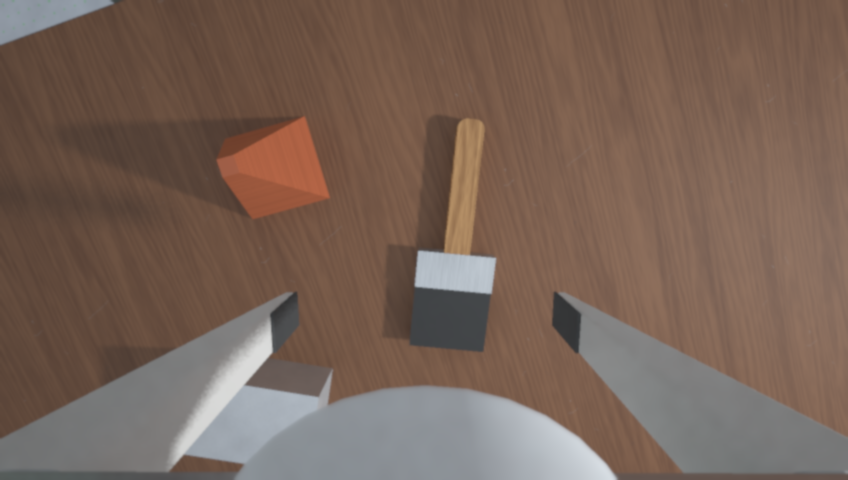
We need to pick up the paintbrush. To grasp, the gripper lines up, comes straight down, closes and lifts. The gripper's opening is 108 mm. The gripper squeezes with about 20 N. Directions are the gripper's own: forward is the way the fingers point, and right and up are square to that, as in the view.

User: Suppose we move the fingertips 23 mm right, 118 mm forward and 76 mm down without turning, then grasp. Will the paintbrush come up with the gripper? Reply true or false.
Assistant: false

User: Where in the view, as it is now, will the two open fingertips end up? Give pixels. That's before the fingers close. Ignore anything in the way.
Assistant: (385, 351) and (527, 351)

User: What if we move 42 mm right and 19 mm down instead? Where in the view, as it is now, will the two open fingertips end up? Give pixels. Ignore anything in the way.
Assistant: (396, 351) and (646, 351)

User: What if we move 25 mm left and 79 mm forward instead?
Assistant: (299, 266) and (471, 266)
